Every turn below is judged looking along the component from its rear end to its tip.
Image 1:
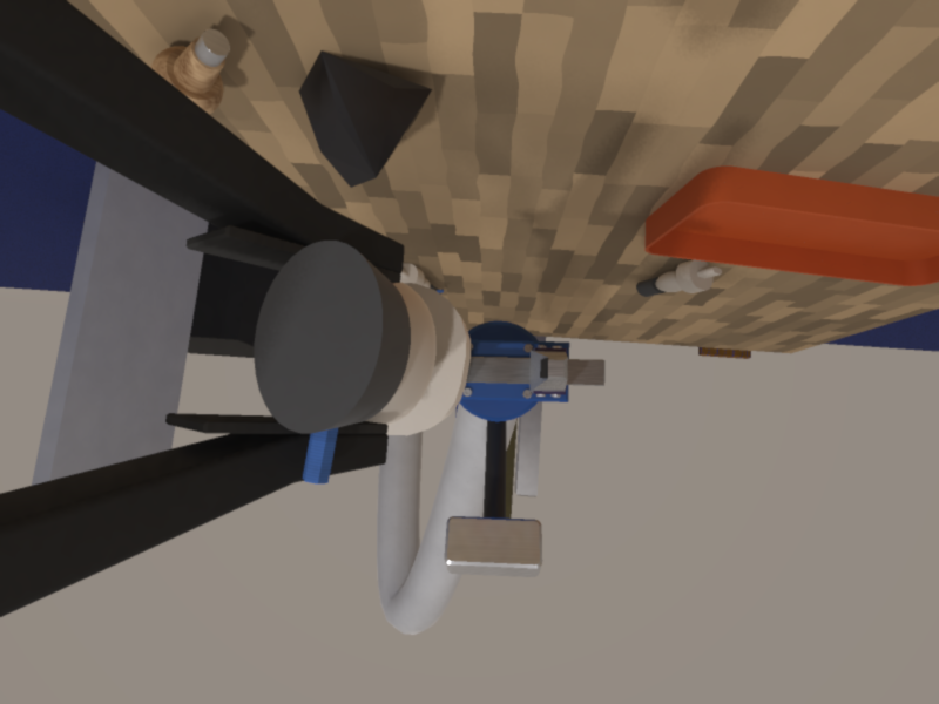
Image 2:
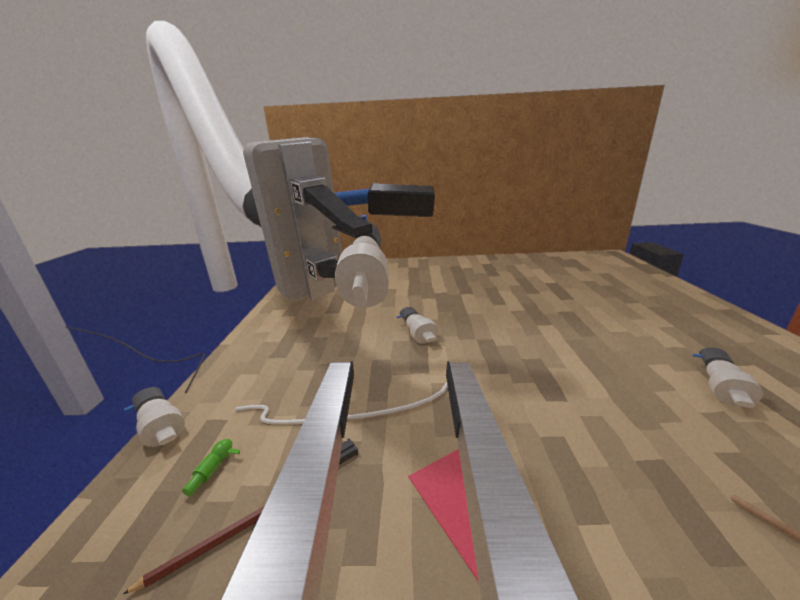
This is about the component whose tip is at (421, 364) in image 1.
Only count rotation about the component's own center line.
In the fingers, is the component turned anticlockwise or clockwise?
Clockwise
